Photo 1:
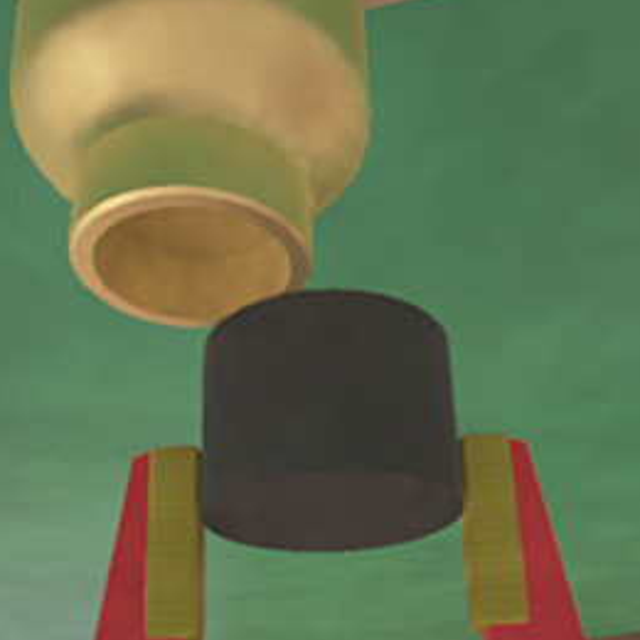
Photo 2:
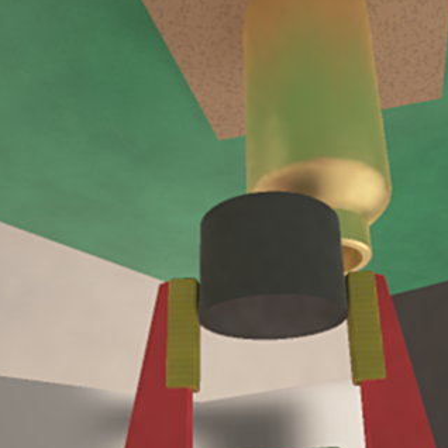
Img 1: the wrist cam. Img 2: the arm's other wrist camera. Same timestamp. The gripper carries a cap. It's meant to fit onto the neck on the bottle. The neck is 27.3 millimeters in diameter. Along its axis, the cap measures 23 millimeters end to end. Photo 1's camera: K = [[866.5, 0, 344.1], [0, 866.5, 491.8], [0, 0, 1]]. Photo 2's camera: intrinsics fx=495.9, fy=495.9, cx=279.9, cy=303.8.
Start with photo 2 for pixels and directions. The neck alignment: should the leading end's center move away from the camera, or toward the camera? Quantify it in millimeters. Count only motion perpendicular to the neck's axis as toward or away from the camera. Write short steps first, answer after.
Photo 2: leading end at (270, 228), neck at (323, 261)
Photo 1: leading end at (326, 355), neck at (193, 269)
Let g be the gap along the axis, d the offset away from photo 2's camera, and s the offset to the right in photo 2
s ≈ -13.4 mm
In photo 2 it looks -9.1 mm out along the axis: 0.91 g + 0.41 d + 0.02 s = -9.1
In photo 1 it looks 10.4 mm out along the axis: 0.83 g - 0.54 d + 0.13 s = 10.4
Solving: g = 0.3 mm, d = -22.1 mm
Answer: Away, 22.1 mm
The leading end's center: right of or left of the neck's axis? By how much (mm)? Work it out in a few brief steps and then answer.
Leading end at (270, 228), neck at (323, 261)
Gap along the axis ≈ 0.1 mm
Pushed straight on, it lands at (270, 227)
Its miss has a component of 51.0 px left
Scale that way ≈ 3.8 px/mm
Offset = 51.0 / 3.8 = 13.4 mm
Answer: Left, 13.4 mm
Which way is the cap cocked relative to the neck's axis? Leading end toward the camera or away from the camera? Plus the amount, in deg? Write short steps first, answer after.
If it were straight, the cap would be seen about 62° from end-on
It's seen about 62° from end-on
Its tail end leans 62 - 62 = 0°
Answer: 0°
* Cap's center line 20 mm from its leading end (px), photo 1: (331, 492)
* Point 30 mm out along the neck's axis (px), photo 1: (189, 519)
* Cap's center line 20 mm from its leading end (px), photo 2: (273, 305)
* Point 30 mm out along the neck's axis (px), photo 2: (331, 365)
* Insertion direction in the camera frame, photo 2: [-0.04, -0.94, 0.33]
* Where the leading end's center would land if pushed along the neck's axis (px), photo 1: (326, 354)
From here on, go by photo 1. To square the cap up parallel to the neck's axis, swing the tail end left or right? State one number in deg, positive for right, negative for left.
0
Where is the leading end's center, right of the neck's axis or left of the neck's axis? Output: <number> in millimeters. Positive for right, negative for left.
16.4
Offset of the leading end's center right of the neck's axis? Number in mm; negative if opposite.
16.4
